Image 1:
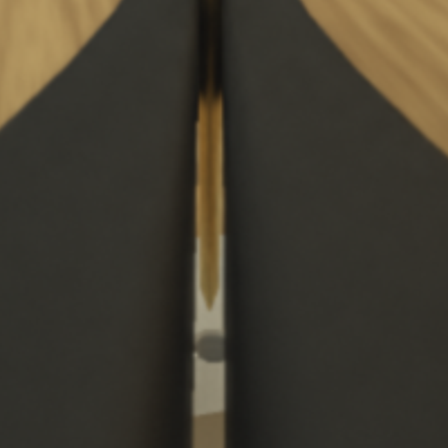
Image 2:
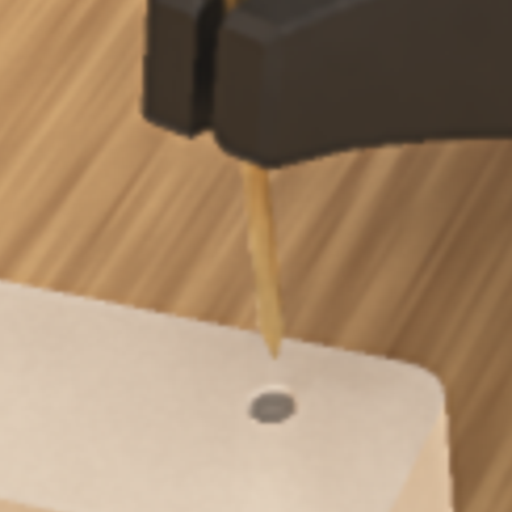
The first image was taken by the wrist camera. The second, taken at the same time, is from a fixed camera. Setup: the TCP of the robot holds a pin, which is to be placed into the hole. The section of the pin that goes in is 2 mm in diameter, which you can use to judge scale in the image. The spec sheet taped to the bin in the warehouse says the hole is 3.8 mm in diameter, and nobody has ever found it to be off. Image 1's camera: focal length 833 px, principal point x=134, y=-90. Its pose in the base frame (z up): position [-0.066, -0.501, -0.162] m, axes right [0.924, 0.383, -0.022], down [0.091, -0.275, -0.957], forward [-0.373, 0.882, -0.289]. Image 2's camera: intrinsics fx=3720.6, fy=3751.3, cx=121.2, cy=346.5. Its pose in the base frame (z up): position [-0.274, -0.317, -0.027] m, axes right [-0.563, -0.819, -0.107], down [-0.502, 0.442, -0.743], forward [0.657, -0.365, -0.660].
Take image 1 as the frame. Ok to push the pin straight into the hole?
Yes. It's lined up and straight, so slide it straight in.
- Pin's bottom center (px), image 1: x=209, y=310
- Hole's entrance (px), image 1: x=213, y=345
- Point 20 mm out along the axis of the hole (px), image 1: x=214, y=176
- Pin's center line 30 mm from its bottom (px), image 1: x=210, y=37
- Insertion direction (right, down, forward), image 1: [0.02, 0.96, 0.29]
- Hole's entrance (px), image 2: x=272, y=404
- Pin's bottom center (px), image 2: x=275, y=358
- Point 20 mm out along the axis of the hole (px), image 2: x=251, y=211
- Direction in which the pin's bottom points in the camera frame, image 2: [0.11, 0.74, 0.66]
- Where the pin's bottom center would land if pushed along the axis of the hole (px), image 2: x=280, y=402
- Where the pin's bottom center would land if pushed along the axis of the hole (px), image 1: x=209, y=349
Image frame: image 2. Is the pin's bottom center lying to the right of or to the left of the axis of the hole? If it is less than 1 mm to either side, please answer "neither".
neither
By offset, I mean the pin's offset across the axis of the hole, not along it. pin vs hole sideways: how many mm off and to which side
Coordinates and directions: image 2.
0.6 mm, right
